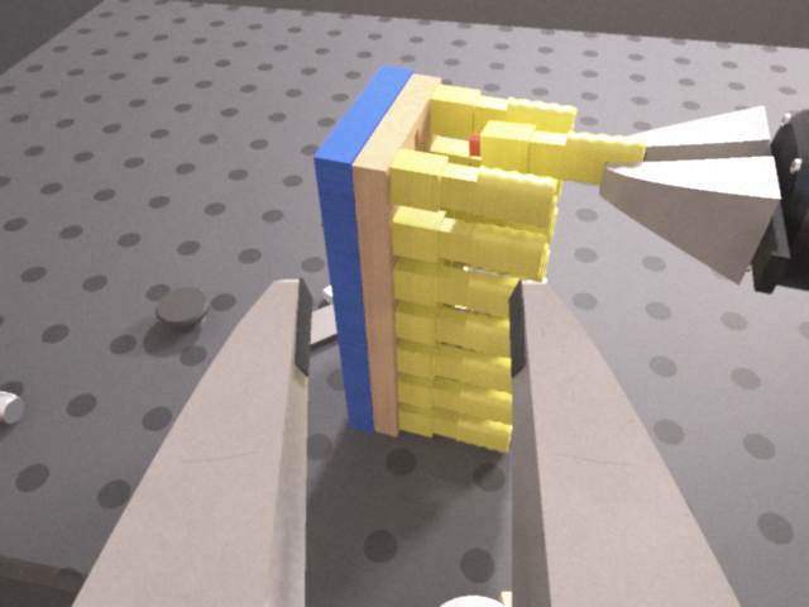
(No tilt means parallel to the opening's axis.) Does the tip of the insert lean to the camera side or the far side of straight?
It leans to the far side, by 7°.
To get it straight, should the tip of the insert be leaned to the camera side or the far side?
Lean it 7° to the camera side.
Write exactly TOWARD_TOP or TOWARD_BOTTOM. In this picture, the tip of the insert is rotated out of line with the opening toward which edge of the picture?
TOWARD_BOTTOM
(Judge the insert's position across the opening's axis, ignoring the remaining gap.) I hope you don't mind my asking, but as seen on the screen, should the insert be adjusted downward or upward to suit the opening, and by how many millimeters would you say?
Downward, 1.5 mm
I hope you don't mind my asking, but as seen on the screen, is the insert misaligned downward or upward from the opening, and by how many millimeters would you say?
Upward, 1.5 mm
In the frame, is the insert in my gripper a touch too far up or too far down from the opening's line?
up
